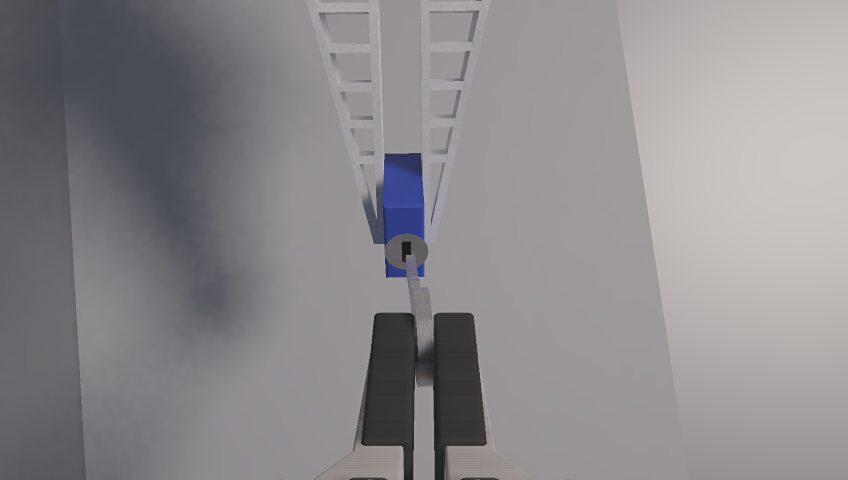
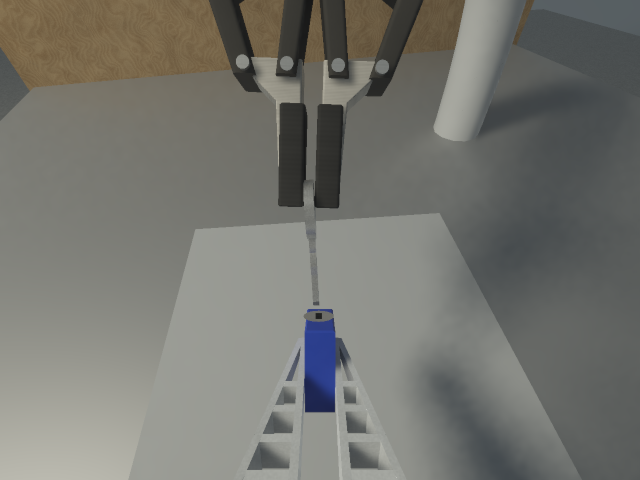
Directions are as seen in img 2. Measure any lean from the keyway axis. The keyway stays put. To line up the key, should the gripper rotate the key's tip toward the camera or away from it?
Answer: Rotate the tip 10.7° toward the camera.

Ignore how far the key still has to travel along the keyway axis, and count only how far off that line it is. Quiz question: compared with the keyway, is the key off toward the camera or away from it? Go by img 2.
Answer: Toward it

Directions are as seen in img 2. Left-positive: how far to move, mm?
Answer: -1.0 mm

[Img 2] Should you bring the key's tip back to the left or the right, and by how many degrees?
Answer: The left, 3.1°

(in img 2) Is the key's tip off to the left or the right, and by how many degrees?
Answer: The right, 3.1°
